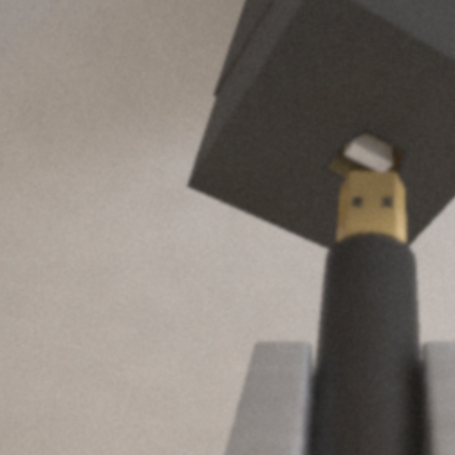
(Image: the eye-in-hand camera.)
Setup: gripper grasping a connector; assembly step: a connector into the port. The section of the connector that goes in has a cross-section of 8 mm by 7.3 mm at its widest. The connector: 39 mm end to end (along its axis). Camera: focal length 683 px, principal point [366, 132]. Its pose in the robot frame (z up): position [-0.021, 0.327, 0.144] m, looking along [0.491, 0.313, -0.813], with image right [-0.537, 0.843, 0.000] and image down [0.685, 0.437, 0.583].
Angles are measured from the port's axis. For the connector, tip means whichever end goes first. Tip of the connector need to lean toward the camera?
No
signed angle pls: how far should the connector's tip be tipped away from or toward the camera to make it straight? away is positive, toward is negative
+2°
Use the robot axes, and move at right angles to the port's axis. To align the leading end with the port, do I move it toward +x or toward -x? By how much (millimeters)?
+x, 0.9 mm
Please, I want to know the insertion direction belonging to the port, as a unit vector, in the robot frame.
[0.00, 0.00, -1.00]
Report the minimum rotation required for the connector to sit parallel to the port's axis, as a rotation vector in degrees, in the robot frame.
[0, -3, 0]
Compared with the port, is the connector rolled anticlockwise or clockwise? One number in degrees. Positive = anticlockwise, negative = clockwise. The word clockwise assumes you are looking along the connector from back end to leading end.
33
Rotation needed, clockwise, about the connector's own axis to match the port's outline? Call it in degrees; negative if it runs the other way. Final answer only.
33
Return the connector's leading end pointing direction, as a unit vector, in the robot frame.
[-0.05, 0.00, -1.00]
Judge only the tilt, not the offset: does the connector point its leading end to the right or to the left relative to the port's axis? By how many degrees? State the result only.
right, 1 deg
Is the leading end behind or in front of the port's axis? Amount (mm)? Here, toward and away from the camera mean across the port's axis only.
in front, 0.8 mm
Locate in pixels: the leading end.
[372, 191]
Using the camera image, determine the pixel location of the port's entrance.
[368, 162]
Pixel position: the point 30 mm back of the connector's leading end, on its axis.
[366, 411]
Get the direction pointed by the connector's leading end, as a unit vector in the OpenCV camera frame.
[0.02, -0.61, 0.79]
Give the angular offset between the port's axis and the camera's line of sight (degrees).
38 deg
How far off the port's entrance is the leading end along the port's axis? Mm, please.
7.1 mm
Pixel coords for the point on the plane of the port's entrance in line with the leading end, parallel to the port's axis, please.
[372, 157]
